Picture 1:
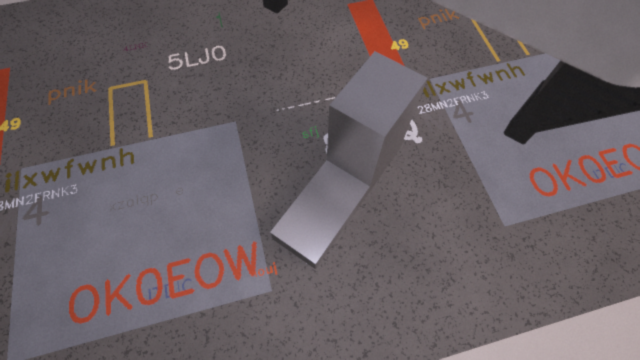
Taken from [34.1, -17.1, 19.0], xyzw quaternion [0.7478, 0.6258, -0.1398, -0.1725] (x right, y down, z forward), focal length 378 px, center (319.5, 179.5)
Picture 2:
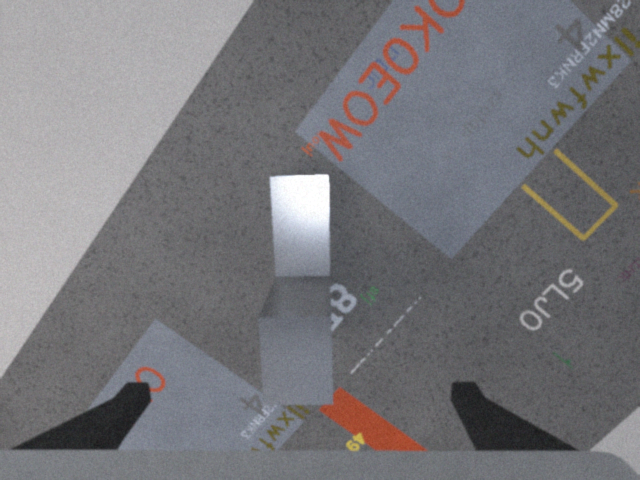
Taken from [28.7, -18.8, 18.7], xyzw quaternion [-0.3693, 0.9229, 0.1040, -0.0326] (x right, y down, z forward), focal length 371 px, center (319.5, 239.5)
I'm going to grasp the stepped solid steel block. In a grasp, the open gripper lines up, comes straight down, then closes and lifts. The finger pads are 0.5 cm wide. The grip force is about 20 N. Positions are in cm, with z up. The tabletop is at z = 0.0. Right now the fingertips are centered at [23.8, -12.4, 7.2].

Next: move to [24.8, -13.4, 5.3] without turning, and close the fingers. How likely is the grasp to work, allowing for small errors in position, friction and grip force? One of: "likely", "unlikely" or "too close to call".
likely

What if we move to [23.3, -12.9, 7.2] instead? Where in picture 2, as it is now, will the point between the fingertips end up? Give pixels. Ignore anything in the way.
[318, 392]

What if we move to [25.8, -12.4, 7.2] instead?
[255, 356]
